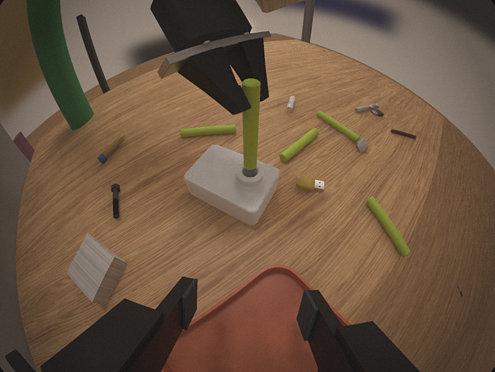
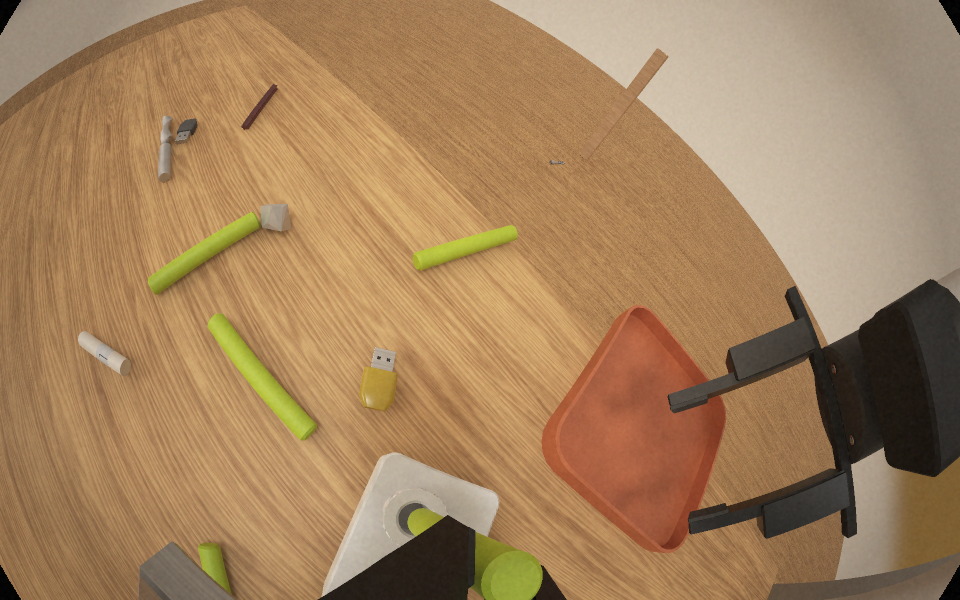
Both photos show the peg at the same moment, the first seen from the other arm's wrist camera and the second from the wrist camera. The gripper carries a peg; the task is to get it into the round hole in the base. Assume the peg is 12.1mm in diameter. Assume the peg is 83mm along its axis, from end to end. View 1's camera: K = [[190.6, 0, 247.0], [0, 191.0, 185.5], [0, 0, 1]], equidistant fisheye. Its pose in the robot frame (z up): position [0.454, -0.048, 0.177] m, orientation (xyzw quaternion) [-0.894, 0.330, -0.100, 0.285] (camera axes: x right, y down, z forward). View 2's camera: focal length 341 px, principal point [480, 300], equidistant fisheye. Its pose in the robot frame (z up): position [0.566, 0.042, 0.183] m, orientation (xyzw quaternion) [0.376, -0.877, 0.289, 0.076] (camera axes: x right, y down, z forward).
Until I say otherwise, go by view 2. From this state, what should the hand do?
It's lined up and straight, so slide it straight in.
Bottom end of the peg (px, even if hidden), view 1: [250, 165]
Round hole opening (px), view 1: [249, 170]
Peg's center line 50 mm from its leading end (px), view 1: [250, 121]
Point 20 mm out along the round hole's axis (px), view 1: [249, 156]
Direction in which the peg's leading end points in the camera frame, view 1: [0.00, 0.58, 0.82]
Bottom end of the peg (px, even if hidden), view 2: [422, 522]
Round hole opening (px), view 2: [416, 519]
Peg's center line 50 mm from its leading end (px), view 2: [460, 548]
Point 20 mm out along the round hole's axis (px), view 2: [426, 527]
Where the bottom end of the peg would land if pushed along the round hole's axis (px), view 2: [418, 519]
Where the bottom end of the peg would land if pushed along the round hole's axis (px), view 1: [250, 171]
